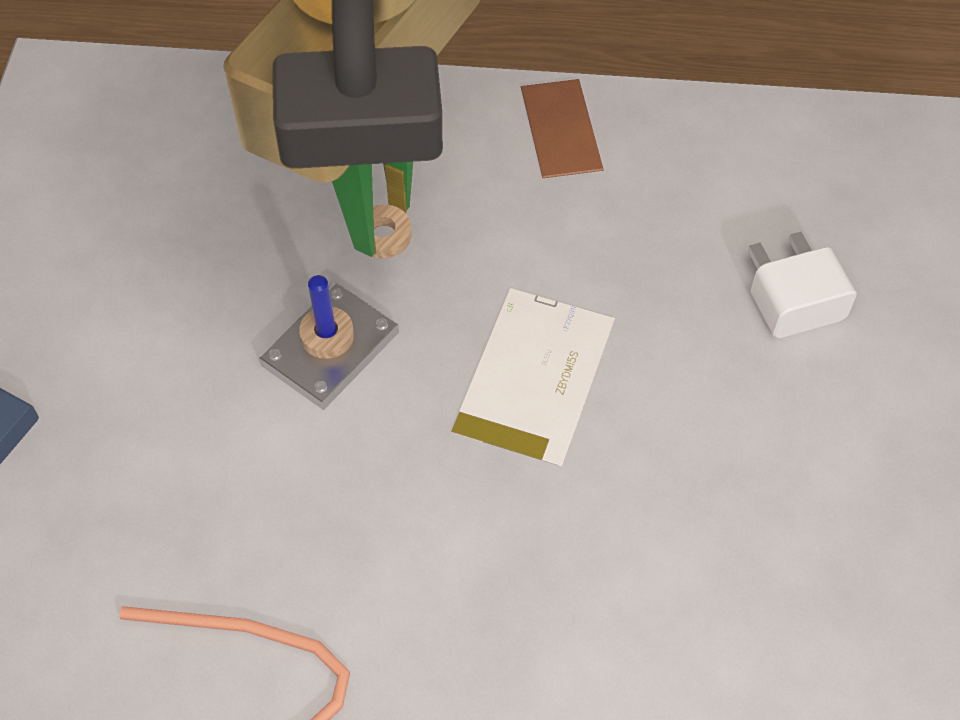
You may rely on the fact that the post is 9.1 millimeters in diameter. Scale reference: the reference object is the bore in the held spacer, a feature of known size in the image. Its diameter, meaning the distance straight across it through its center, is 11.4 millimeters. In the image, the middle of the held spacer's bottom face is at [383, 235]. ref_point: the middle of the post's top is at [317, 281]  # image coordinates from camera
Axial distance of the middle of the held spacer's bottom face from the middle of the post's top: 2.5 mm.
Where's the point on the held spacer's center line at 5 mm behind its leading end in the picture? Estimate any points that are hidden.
[383, 229]
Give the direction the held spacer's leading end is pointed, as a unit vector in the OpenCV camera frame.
[0.00, 0.50, 0.87]
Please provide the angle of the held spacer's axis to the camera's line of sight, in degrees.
35.5 deg
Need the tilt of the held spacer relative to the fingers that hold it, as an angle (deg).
2.5 deg
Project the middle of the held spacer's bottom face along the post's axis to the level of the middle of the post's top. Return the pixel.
[384, 239]
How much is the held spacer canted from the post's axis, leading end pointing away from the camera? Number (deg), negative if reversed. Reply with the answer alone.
1.7
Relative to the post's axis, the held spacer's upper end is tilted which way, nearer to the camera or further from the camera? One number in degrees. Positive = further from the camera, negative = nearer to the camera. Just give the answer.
-1.7
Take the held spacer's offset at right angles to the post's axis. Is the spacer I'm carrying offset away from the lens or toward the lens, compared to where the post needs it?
It's offset away from the lens.
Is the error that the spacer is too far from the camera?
Yes
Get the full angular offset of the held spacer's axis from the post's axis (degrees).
1.7 deg
